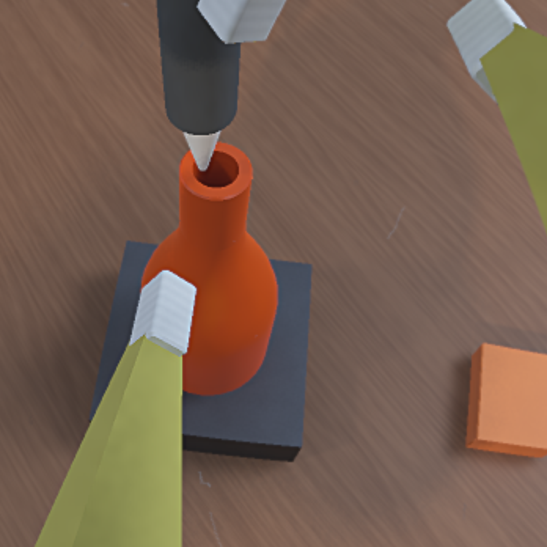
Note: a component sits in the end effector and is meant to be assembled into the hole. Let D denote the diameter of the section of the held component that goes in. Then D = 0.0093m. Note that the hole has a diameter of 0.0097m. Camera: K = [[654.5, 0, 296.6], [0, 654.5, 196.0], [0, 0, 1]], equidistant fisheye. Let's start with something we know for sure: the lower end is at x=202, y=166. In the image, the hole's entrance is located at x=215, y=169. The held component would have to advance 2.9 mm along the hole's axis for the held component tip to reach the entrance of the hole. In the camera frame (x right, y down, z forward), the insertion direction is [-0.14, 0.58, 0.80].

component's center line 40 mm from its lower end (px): x=200, y=26
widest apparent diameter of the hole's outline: 47 px
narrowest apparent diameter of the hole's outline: 37 px
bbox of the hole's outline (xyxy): [192, 151, 239, 187]
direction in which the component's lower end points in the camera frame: [-0.11, 0.49, 0.86]
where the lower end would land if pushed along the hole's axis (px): x=202, y=175
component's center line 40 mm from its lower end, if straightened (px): x=210, y=7
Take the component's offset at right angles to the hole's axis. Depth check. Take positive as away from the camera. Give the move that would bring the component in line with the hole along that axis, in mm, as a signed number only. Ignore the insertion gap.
+1.8
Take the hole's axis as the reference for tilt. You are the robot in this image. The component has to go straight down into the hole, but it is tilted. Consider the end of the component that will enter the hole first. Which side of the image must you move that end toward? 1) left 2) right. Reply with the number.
1
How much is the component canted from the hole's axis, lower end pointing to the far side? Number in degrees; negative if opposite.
+6.4
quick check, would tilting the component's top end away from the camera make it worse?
no
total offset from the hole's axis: 3.2 mm
